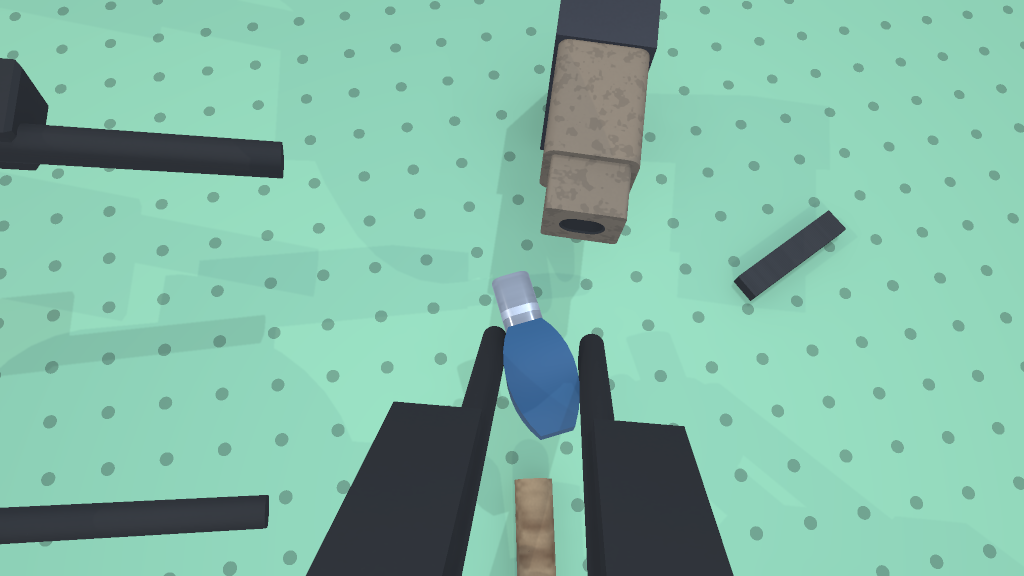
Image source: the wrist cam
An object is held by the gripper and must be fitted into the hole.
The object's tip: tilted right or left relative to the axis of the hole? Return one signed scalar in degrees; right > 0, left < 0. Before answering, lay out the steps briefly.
Tip at x=509, y=277
30 mm back along its center line: x=544, y=391
If it were straight, that would be at x=492, y=395
The difference has a component of 51.3 px right
At about 4.22 px/mm, that's 51.3 / 4.22 = 12.2 mm
Its tail end leans asin(12.2 / 30) = 24° that way, so its tip points left
So: -24

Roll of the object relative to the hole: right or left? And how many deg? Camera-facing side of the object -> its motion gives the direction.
4° left

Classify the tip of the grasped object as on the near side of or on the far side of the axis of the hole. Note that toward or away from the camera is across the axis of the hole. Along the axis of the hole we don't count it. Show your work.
Tip at x=509, y=277, hole at x=581, y=226
Gap along the axis ≈ 12.6 mm
Pushed straight in, it lands at x=516, y=232
Its miss has a component of 13.4 px to the far side
Scale that way ≈ 1.63 px/mm
Offset = 13.4 / 1.63 = 8.2 mm
So: Far side
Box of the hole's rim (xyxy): [560, 219, 603, 233]
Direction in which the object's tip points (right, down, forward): [-0.28, -0.91, 0.31]
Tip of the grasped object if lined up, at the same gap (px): x=576, y=274
